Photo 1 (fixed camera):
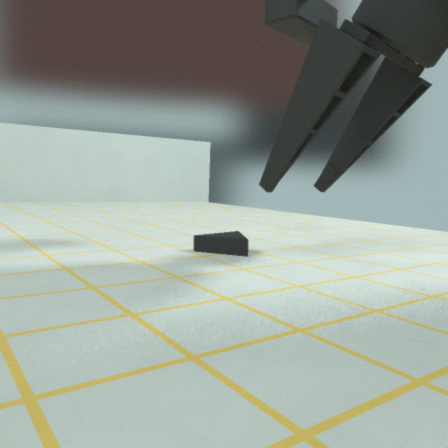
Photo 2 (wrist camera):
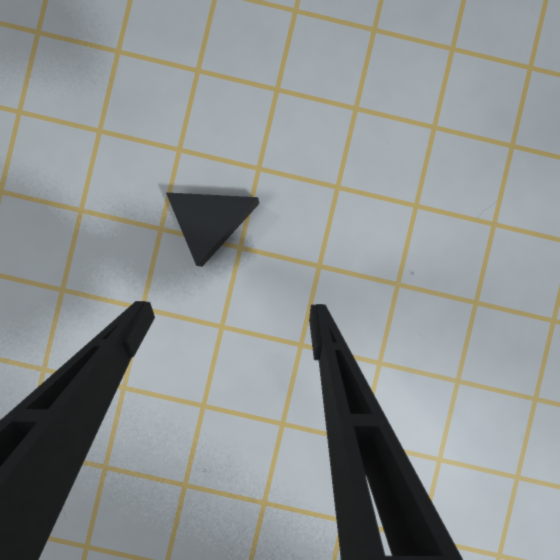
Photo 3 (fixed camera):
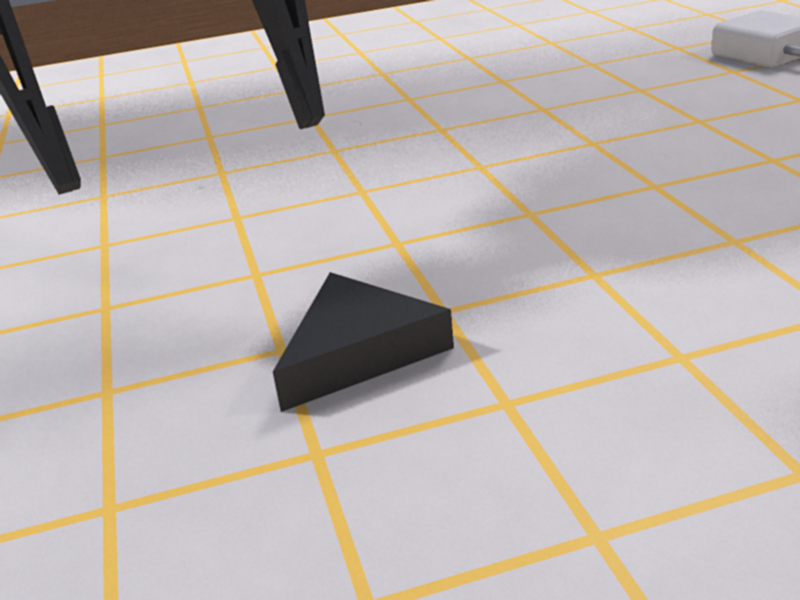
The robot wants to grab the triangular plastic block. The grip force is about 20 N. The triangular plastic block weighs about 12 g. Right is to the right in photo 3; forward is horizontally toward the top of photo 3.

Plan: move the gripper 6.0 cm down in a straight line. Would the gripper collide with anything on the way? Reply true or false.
true
